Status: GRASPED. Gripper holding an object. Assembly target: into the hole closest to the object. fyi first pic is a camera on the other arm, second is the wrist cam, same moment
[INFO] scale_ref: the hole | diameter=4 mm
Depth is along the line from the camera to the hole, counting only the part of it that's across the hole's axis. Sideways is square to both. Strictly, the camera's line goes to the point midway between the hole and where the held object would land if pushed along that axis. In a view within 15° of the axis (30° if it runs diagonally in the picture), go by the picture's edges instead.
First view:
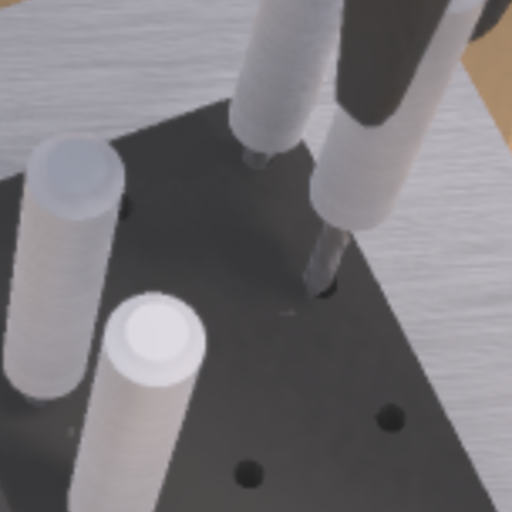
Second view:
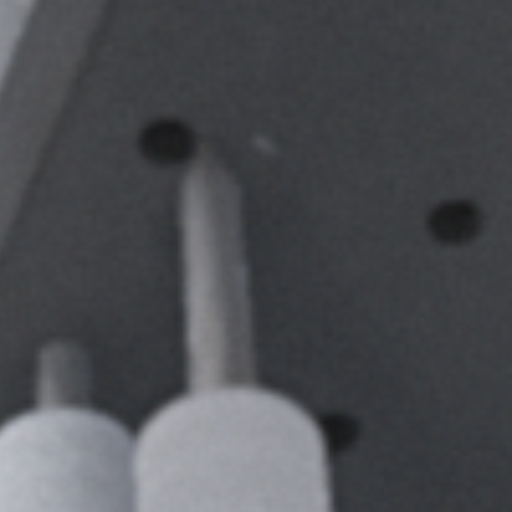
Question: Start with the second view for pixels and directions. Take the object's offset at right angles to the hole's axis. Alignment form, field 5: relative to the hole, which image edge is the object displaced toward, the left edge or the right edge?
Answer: Right edge
